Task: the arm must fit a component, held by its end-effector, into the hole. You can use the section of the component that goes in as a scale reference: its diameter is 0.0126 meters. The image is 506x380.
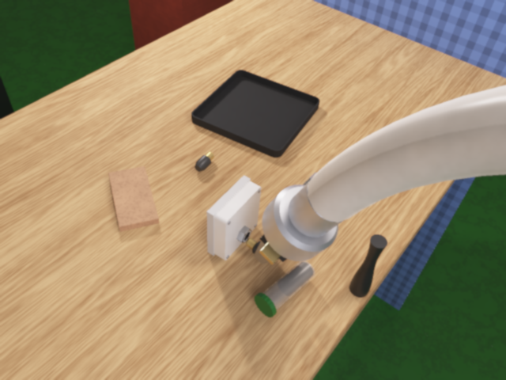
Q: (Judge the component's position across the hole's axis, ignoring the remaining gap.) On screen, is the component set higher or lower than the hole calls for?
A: lower

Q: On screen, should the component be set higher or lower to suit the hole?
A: higher
